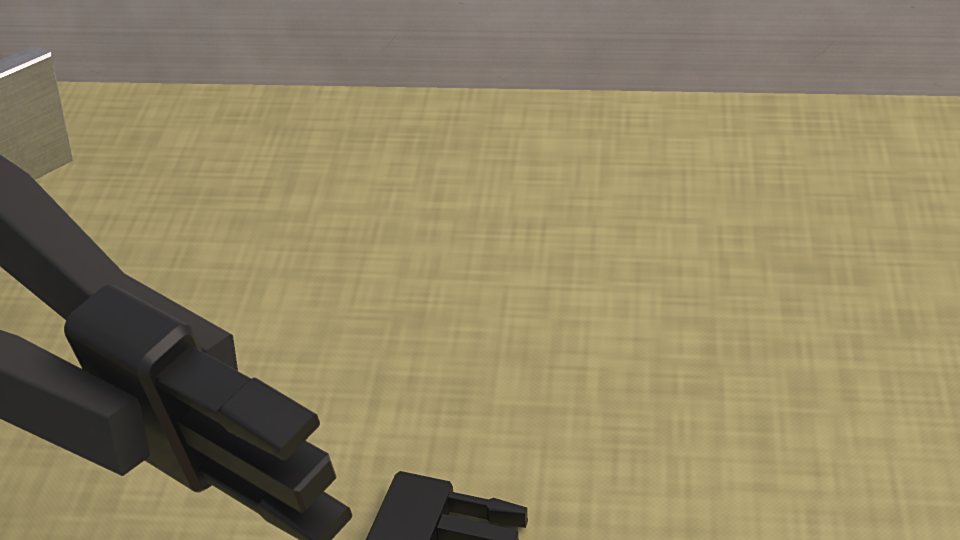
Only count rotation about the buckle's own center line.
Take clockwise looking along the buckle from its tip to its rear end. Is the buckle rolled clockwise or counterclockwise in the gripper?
Counterclockwise
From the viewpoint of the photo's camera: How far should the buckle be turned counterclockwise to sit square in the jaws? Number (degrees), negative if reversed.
-13
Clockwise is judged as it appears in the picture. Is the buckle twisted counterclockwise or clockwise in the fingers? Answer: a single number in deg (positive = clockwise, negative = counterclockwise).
-13
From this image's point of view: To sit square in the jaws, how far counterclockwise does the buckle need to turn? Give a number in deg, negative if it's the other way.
-13
